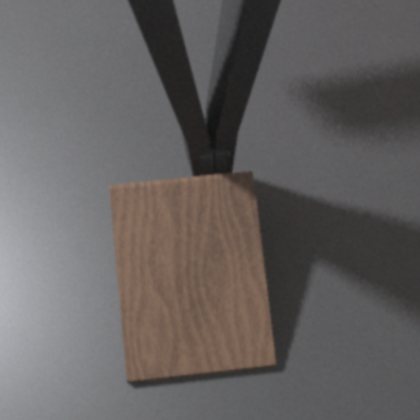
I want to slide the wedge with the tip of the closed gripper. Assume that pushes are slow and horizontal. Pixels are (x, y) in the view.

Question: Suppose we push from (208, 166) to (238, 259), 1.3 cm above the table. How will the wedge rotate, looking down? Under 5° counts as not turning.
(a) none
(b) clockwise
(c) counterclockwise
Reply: b

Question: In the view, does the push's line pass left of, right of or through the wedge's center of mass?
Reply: Right of it

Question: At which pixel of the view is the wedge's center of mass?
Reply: (189, 259)

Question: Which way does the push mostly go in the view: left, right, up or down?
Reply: down
